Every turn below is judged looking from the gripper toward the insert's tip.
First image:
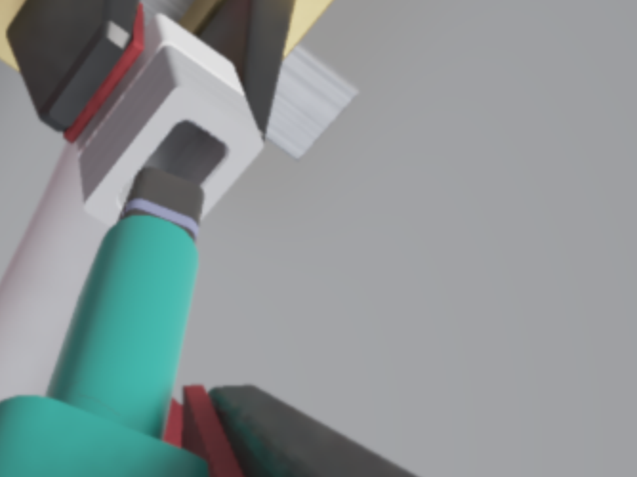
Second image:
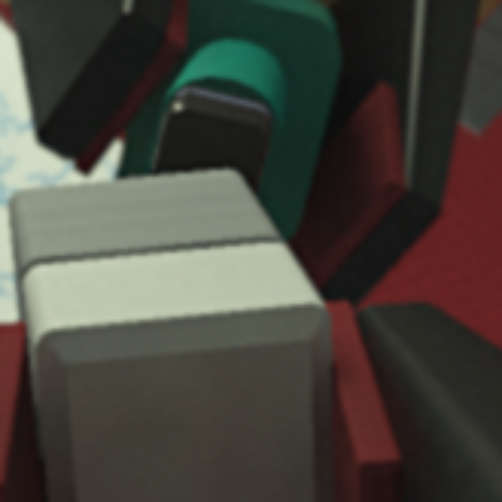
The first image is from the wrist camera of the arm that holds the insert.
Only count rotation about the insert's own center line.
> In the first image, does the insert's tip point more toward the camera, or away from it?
Away
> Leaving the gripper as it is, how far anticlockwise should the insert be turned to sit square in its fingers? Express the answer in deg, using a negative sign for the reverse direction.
20.0
